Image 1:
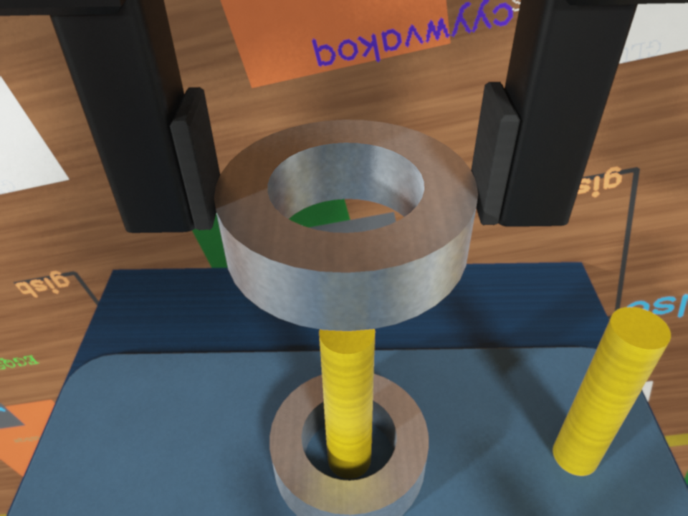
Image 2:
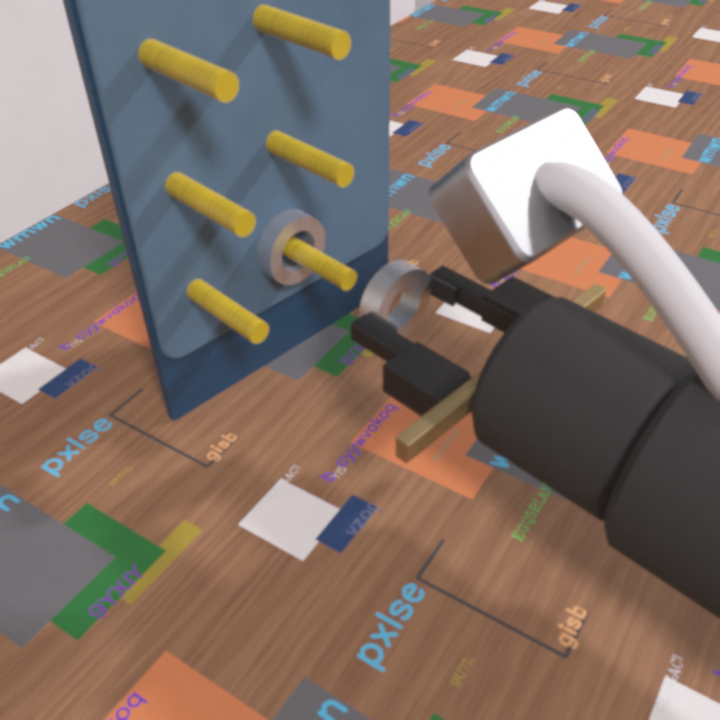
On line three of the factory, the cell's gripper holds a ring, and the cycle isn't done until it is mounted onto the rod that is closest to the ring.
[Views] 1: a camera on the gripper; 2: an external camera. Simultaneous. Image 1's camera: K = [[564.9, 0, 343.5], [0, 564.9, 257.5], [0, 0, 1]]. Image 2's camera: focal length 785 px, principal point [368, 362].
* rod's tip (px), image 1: [347, 331]
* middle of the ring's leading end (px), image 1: [346, 241]
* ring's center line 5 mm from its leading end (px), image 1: [346, 213]
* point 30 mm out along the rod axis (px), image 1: [344, 191]
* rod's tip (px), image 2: [349, 280]
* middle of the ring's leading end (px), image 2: [387, 296]
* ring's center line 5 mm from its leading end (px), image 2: [395, 301]
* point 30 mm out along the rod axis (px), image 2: [398, 308]
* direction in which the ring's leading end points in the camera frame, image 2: [-0.71, -0.46, 0.53]
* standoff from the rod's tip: 0.024 m
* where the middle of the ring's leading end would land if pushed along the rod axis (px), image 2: [348, 274]
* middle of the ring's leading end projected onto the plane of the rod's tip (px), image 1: [348, 346]
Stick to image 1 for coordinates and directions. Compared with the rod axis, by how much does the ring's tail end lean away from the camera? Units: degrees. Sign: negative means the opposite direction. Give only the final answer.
0
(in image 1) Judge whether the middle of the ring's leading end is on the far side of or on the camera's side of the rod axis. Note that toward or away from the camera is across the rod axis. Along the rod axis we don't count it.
camera's side
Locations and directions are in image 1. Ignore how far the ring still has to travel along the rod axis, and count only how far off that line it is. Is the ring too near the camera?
Yes
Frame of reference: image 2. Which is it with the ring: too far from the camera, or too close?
Too close to the camera, 2 mm.
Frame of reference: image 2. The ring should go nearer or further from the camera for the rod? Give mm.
Further, 2 mm.
